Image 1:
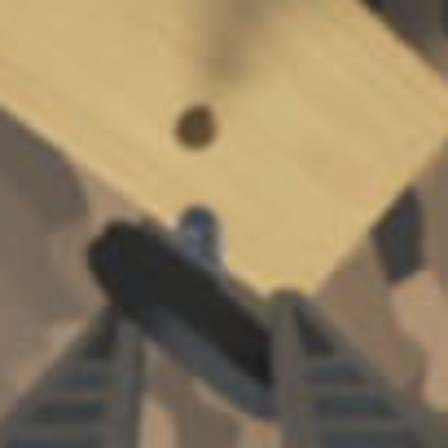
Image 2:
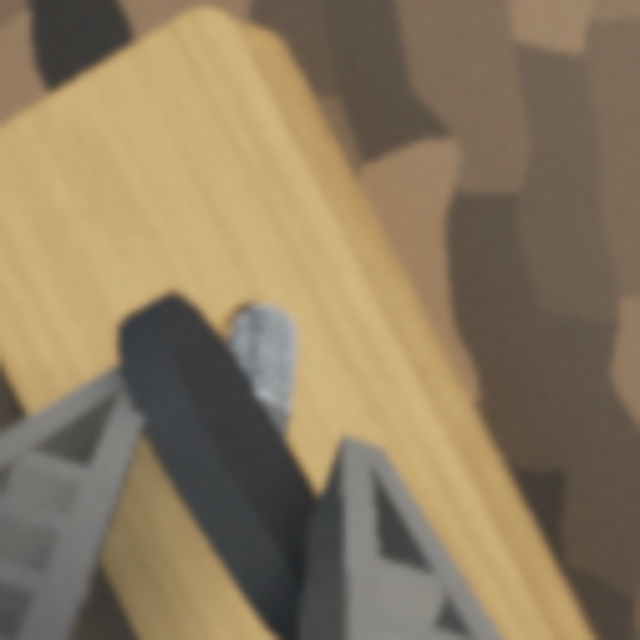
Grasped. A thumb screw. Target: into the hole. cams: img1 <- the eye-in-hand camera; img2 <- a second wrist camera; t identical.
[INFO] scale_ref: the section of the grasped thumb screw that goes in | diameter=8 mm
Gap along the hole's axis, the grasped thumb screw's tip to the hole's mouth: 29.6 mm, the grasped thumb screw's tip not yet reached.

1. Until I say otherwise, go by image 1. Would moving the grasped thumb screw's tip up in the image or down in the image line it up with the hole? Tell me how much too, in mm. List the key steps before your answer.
Tip at (197, 226), hole at (197, 127)
Gap along the axis ≈ 29.6 mm
Pushed straight in, it lands at (151, 163)
Its miss has a component of 31.0 px down in the image
Scale that way ≈ 5.16 px/mm
Offset = 31.0 / 5.16 = 6.0 mm
Final answer: 6.0 mm up
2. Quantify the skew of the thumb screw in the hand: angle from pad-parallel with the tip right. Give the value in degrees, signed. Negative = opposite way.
0
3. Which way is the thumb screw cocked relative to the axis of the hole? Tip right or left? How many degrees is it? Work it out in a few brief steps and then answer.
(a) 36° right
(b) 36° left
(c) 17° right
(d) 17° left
Tip at (197, 226)
50 mm back along its center line: (197, 341)
If it were straight, that would be at (305, 375)
The difference has a component of 104.6 px left
At about 7.28 px/mm, that's 104.6 / 7.28 = 14.4 mm
Its back end leans asin(14.4 / 50) = 17° that way, so its tip points right
Final answer: c
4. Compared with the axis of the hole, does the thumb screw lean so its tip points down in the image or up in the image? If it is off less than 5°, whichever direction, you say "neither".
Down
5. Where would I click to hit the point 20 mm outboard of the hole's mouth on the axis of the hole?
(230, 166)
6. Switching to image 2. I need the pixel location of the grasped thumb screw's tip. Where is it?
(264, 335)
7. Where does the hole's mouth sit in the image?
(251, 334)
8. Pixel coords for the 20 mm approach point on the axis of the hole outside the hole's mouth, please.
(206, 347)
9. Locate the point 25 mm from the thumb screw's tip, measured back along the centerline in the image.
(253, 409)
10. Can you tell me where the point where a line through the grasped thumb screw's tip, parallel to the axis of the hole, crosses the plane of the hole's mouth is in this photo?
(324, 318)
